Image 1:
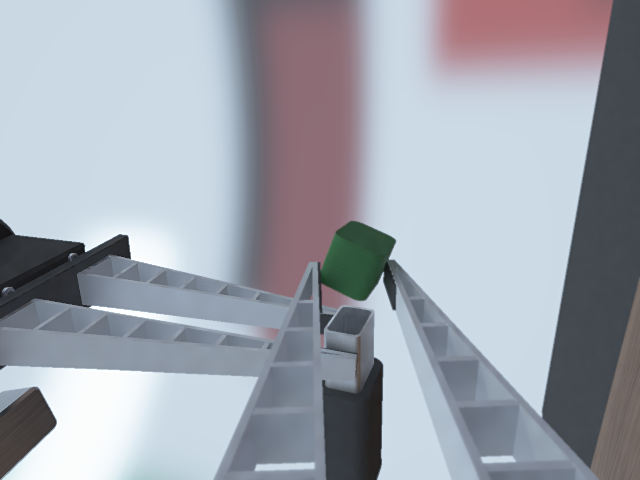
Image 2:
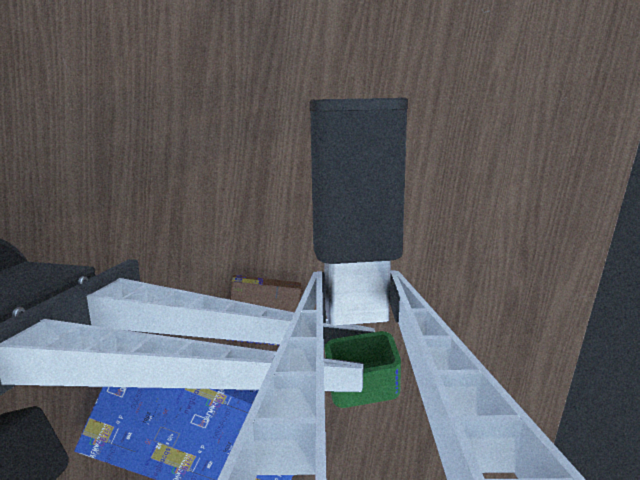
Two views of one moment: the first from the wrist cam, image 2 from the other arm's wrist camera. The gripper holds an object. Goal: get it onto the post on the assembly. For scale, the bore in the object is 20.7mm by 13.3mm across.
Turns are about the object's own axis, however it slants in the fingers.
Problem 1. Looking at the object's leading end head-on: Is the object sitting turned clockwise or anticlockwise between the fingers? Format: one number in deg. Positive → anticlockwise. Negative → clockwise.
+22
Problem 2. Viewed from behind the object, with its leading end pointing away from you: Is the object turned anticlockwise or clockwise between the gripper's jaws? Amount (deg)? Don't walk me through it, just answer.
clockwise, 22 degrees
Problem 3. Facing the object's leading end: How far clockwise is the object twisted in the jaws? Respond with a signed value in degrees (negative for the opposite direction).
-22
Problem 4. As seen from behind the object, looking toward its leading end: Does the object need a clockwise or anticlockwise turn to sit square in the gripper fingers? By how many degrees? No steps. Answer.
anticlockwise, 22 degrees
